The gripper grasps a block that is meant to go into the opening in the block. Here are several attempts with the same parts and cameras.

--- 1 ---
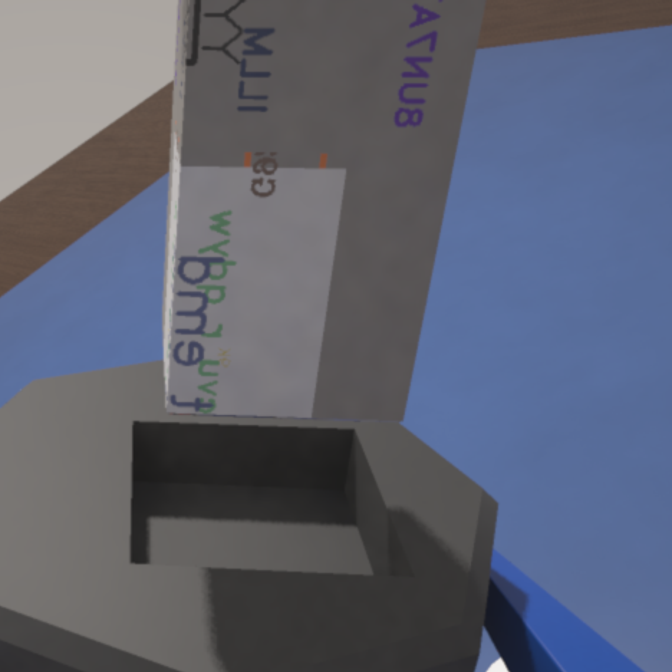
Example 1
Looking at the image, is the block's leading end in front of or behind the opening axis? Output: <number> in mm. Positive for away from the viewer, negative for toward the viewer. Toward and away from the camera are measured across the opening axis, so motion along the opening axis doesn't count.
0.0
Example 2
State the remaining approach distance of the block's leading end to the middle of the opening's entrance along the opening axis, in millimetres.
16.3 mm

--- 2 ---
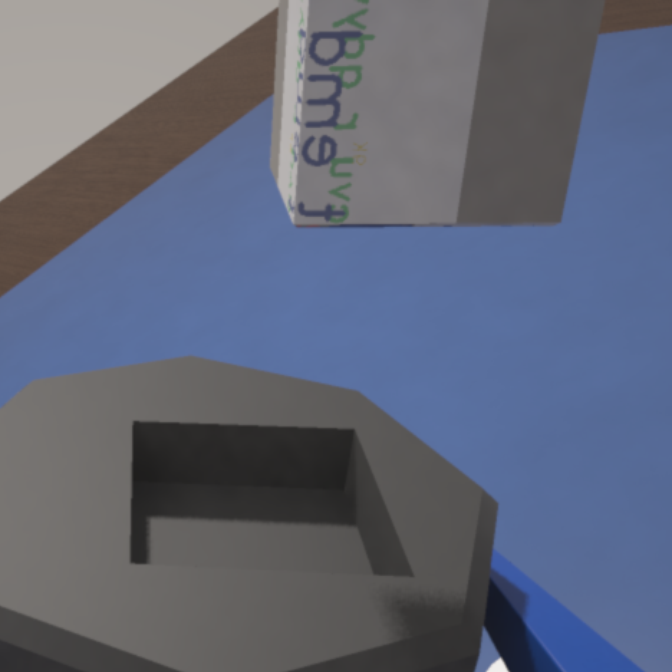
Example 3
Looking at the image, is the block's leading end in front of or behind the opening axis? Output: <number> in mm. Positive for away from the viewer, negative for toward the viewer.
4.2
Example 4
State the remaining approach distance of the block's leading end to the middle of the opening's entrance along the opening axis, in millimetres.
35.5 mm

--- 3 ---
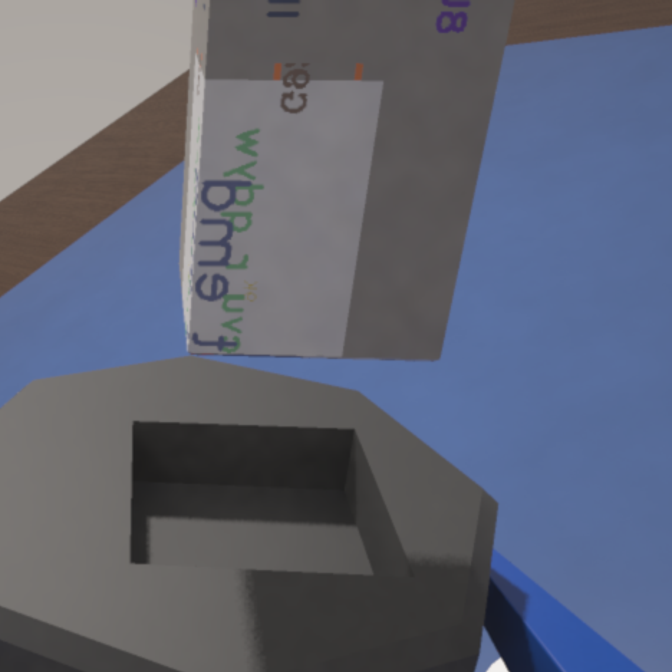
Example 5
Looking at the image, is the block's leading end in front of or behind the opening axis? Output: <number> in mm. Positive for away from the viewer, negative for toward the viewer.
-1.4
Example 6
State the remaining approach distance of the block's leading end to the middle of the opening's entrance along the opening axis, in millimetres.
24.0 mm
